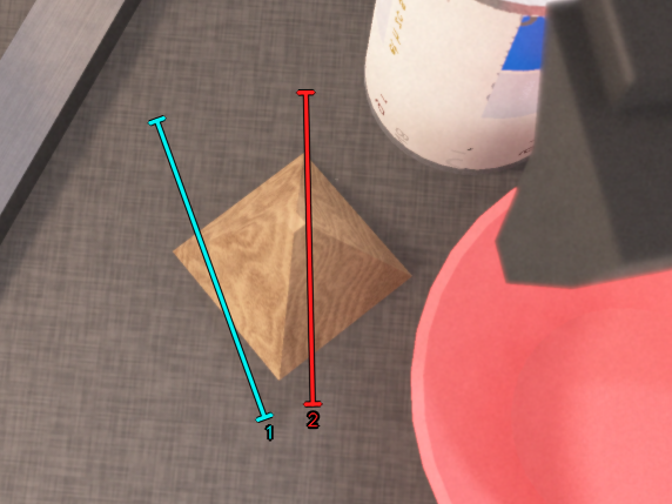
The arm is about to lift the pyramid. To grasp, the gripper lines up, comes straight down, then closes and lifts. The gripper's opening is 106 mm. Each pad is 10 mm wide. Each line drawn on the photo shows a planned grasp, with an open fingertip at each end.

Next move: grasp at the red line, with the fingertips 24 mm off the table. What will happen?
It slips out of the fingers as they lift.
